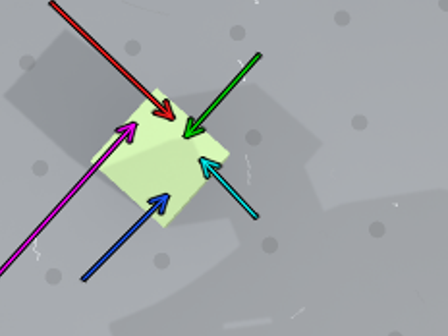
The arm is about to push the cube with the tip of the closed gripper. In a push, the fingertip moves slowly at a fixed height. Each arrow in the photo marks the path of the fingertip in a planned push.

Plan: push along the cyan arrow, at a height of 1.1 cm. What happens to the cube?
It slides, and turns counterclockwise by about 35° (seen from above).
